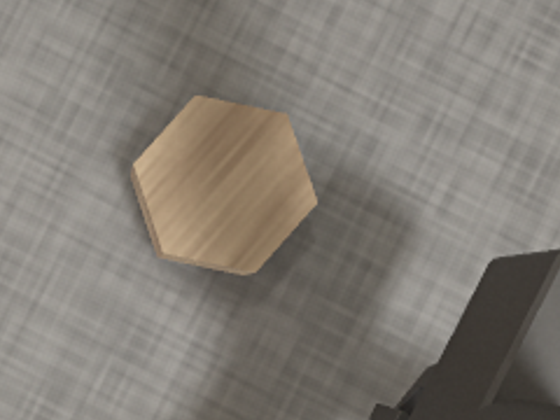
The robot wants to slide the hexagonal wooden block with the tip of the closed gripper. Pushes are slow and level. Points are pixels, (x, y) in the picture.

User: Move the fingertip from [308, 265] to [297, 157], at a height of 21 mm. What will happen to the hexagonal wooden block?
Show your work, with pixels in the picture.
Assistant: In the picture, it goes mostly up.
The center of mass is at [220, 188].
The push's line passes right of the center of mass.
Pushing up, right of the center of mass, turns it counterclockwise.
Answer: It slides, and turns counterclockwise by about 35° (seen from above).
